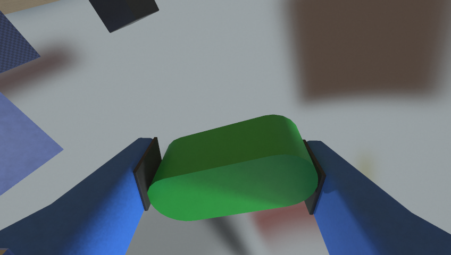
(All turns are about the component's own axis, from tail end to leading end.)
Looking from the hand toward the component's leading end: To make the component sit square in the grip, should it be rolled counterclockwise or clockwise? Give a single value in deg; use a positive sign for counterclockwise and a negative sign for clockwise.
-19
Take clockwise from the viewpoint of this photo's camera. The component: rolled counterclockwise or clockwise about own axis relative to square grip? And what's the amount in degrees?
counterclockwise, 19°
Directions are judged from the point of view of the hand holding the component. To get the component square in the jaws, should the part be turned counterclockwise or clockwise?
clockwise
